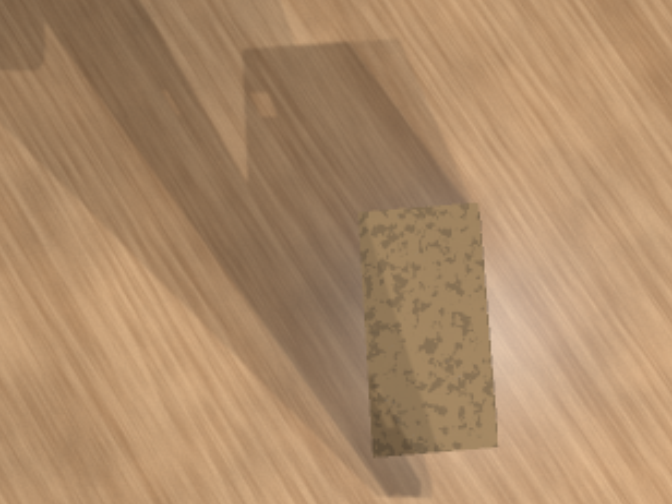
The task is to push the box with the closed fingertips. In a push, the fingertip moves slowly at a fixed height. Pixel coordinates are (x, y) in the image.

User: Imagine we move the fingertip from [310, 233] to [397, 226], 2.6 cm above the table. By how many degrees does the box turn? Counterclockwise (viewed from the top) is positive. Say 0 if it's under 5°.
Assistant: -21
